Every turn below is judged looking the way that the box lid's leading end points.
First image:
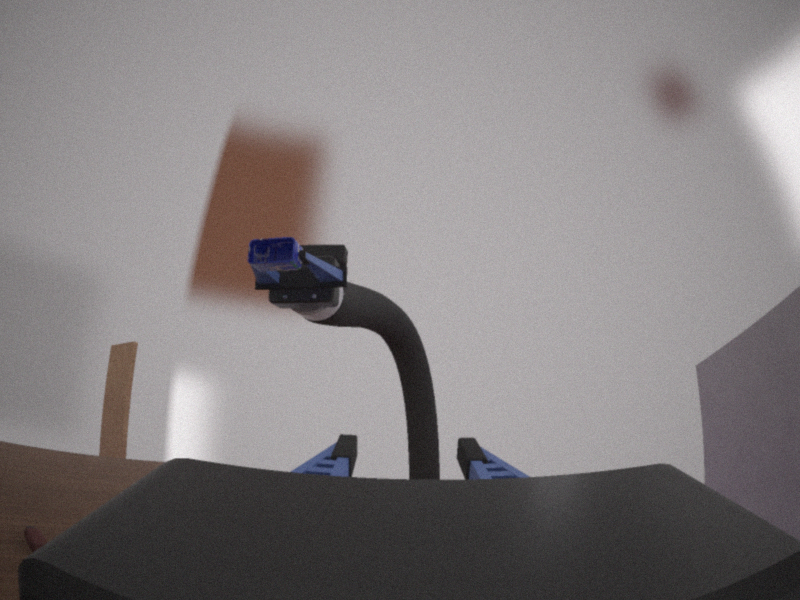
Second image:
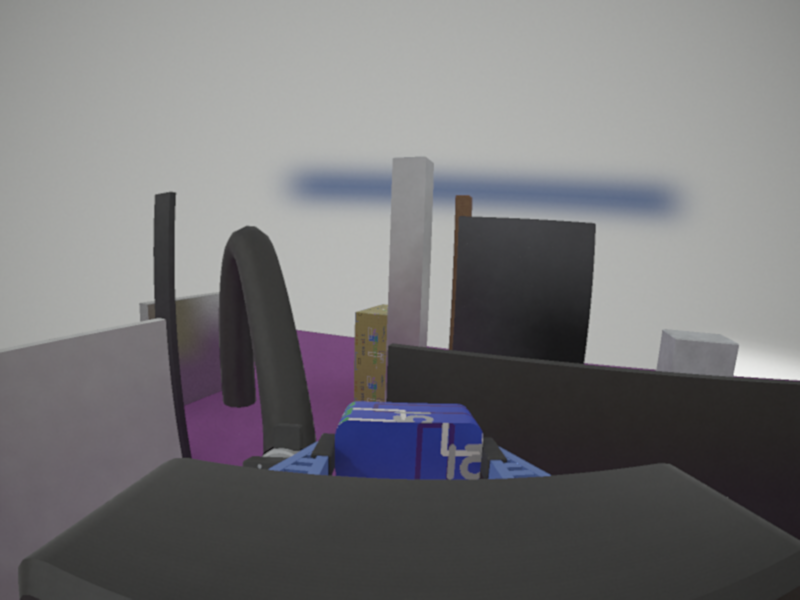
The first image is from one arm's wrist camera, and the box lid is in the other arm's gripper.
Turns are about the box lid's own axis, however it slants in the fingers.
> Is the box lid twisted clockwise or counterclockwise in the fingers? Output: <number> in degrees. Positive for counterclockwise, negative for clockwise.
0

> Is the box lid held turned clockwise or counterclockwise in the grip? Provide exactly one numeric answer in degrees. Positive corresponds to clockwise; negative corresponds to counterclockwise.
0
